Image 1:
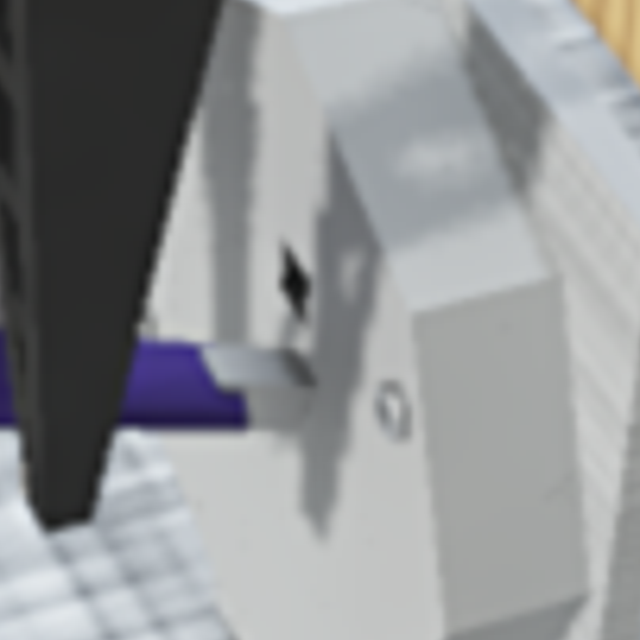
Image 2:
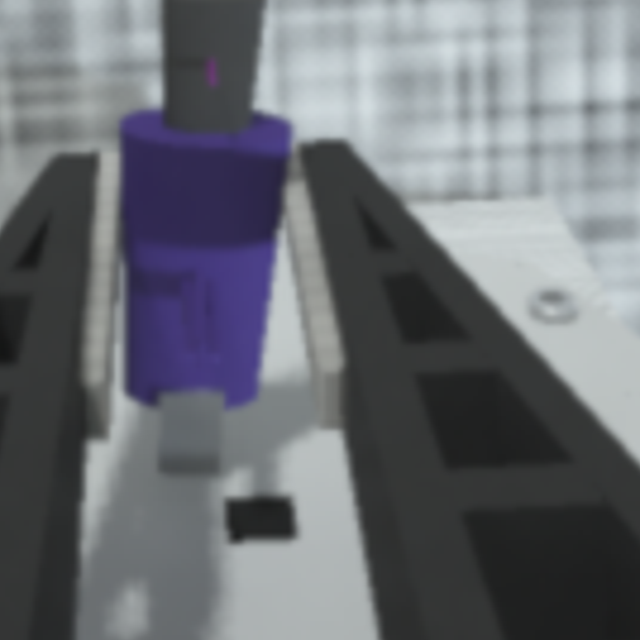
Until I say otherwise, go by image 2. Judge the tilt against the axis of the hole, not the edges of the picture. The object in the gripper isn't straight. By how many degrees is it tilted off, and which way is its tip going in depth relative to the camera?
16°, tip away from the camera
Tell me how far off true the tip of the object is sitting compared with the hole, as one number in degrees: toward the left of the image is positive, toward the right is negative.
5°
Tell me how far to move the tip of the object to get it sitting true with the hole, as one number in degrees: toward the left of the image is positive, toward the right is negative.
-5°
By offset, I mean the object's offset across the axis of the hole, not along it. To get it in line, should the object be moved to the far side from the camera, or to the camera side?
To the camera side, 7.7 mm.
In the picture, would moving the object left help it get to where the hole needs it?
No
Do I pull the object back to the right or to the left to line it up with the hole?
right
